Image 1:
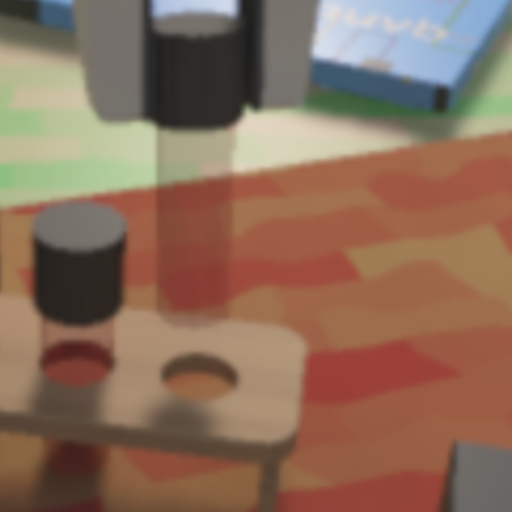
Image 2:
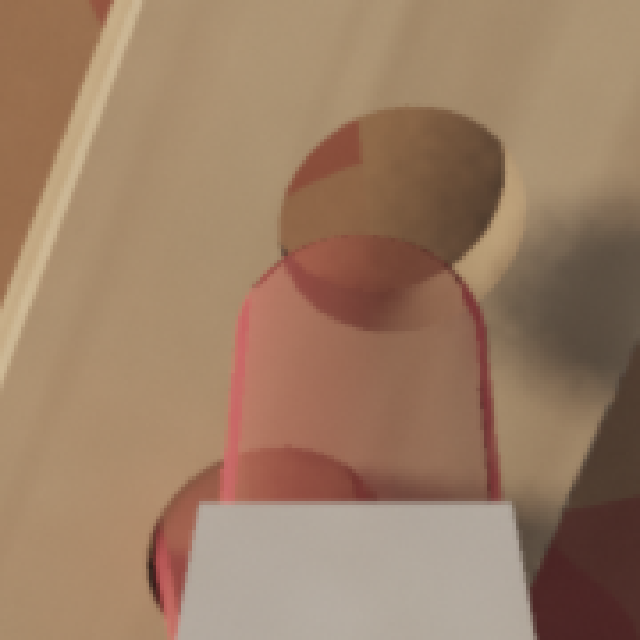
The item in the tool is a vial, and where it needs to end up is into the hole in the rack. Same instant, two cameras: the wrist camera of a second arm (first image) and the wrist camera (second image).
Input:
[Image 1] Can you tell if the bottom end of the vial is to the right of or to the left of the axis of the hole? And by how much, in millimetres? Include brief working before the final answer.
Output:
Leading end at [194, 314], hole at [199, 376]
Gap along the axis ≈ 9.5 mm
Pushed straight in, it lands at [190, 362]
Its miss has a component of 9.9 px left
Scale that way ≈ 6.2 px/mm
Offset = 9.9 / 6.2 = 1.6 mm
Answer: Left, 1.6 mm
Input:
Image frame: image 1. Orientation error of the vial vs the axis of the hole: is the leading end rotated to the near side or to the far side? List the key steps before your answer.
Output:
If it were straight, the vial would be seen about 55° from end-on
It's seen about 65° from end-on
Its tail end leans 65 - 55 = 10° to the far side, so its leading end points to the near side
Answer: Near side
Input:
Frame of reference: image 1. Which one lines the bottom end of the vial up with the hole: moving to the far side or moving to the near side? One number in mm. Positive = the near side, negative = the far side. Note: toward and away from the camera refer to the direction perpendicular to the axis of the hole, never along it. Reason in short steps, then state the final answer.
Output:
Image 1: leading end at [194, 314], hole at [199, 376]
Image 2: leading end at [361, 335], hole at [403, 220]
Let g be the gap along the axis, d the offset away from image 1's camera, and s the offset to the right in image 1
s ≈ -1.6 mm
In image 1 it looks 9.8 mm out along the axis: 0.8 g + 0.61 d = 9.8
In image 2 it looks 4.0 mm out along the axis: 0.51 g - 0.52 d - 0.68 s = 4.0
Solving: g = 9.5 mm, d = 3.7 mm
Answer: +3.7
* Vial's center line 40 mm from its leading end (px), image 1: [195, 67]
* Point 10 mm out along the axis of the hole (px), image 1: [203, 326]
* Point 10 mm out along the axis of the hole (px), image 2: [446, 322]
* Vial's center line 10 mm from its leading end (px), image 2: [361, 461]
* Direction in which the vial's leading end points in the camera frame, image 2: [0.00, -0.32, 0.95]
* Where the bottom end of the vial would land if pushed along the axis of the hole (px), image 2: [325, 236]
